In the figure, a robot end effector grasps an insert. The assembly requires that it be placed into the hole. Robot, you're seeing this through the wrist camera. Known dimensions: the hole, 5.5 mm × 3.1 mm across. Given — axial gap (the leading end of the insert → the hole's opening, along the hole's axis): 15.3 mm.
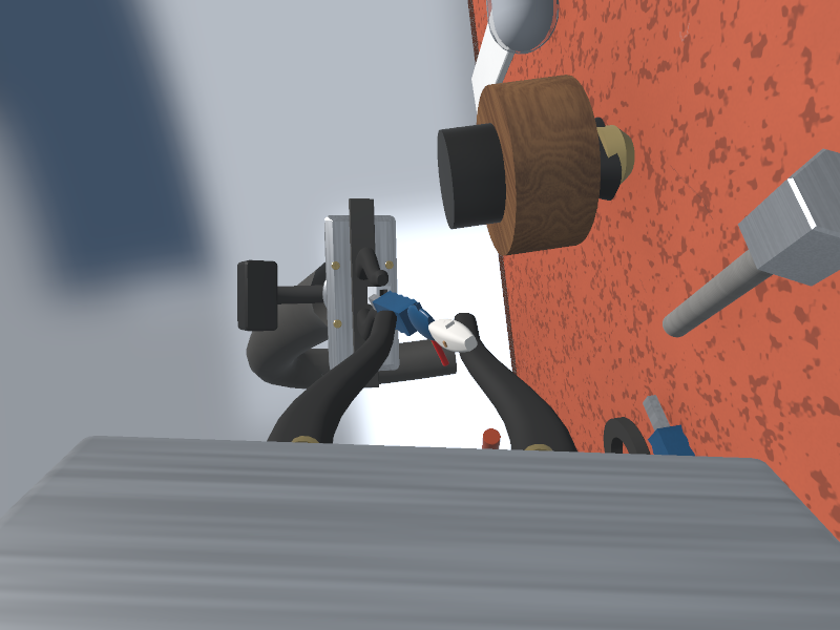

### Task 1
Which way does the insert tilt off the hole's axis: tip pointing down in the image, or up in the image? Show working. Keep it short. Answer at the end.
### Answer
Tip at (373, 301)
50 mm back along its center line: (440, 330)
If it were straight, that would be at (393, 306)
The difference has a component of 25.2 px down in the image
At about 3.52 px/mm, that's 25.2 / 3.52 = 7.2 mm
Its rear end leans asin(7.2 / 50) = 8° that way, so its tip points up in the image
Answer: Up

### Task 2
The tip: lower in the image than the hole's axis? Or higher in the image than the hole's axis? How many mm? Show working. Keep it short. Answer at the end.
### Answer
Tip at (373, 301), hole at (383, 296)
Gap along the axis ≈ 15.3 mm
Pushed straight in, it lands at (369, 300)
Its miss has a component of 4.4 px down in the image
Scale that way ≈ 2.48 px/mm
Offset = 4.4 / 2.48 = 1.8 mm
Answer: Lower, 1.8 mm

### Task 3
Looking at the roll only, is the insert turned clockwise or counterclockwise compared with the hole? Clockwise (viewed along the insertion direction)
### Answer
Counterclockwise

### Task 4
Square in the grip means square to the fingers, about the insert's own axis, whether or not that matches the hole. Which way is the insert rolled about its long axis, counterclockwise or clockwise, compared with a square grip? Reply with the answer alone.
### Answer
Counterclockwise

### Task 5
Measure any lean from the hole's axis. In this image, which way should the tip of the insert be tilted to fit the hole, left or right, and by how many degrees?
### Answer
Right, 16 degrees
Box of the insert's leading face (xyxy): [367, 293, 380, 309]
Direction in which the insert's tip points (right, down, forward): [-0.46, -0.19, 0.87]
